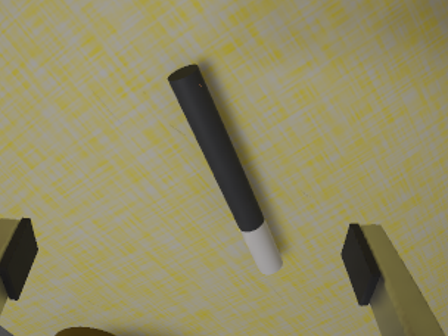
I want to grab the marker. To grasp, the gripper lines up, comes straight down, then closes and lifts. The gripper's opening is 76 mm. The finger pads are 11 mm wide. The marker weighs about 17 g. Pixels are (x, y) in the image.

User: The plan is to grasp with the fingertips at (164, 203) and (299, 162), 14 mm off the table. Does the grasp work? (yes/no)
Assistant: no
